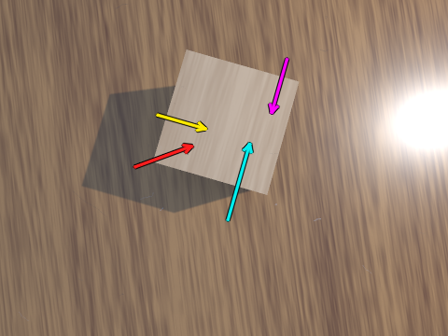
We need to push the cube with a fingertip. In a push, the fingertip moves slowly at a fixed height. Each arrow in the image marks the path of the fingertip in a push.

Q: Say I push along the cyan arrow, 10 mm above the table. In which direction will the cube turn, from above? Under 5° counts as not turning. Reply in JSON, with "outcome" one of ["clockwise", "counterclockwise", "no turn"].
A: {"outcome": "counterclockwise"}
